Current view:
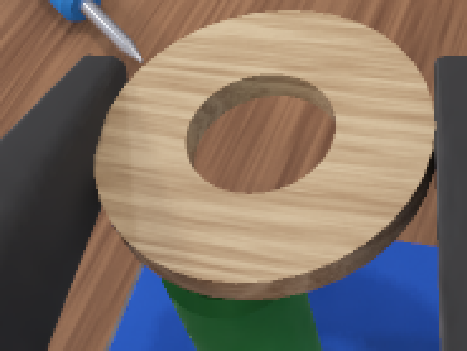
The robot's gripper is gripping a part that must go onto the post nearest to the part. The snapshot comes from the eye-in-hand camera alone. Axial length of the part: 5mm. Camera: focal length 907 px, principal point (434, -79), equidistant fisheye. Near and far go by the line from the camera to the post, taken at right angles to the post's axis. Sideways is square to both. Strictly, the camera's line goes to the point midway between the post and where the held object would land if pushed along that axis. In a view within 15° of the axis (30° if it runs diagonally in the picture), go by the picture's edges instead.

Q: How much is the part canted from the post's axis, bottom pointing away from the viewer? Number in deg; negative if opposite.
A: -1.6
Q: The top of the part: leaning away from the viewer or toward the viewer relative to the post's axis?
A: away
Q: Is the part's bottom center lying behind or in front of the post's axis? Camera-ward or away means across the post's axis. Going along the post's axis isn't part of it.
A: behind
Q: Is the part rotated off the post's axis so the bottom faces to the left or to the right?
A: right
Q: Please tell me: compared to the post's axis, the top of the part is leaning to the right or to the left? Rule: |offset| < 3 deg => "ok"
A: left
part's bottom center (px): (267, 152)
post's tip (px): (224, 250)
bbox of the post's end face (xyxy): [168, 203, 280, 299]
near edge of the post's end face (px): (237, 297)
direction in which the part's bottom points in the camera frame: [0.07, 0.78, 0.62]
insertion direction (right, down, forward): [0.01, 0.78, 0.62]
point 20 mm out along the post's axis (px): (192, 157)
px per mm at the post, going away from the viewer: 6.5
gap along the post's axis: 4.5 mm
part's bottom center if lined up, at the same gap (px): (217, 231)
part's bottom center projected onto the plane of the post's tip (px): (271, 172)
